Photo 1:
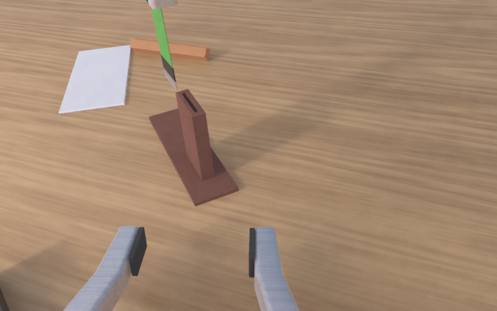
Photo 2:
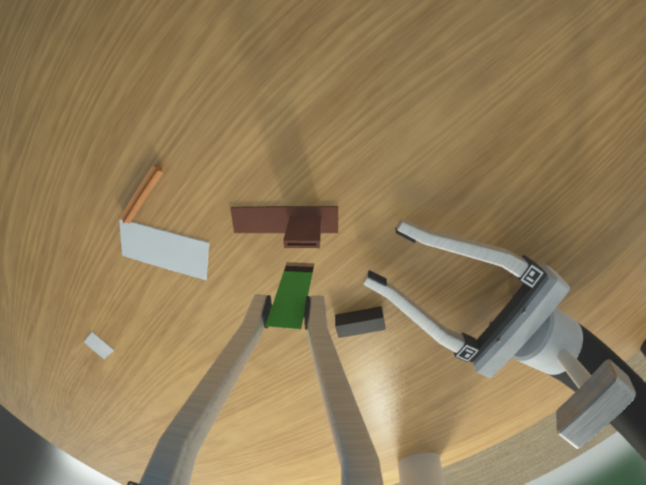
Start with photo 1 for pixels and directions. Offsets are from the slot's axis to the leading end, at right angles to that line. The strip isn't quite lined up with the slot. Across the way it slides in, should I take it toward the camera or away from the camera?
away

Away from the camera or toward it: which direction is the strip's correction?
Away from the camera.

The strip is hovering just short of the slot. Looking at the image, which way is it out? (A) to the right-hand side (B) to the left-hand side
B

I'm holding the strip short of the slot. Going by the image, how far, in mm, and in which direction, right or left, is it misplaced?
6 mm, left

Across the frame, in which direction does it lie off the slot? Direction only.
left

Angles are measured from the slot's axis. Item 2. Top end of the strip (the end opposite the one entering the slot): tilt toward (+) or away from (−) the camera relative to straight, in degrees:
-4°

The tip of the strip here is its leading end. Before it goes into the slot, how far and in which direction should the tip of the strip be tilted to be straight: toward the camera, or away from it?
4° away from the camera

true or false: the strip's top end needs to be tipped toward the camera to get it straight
true
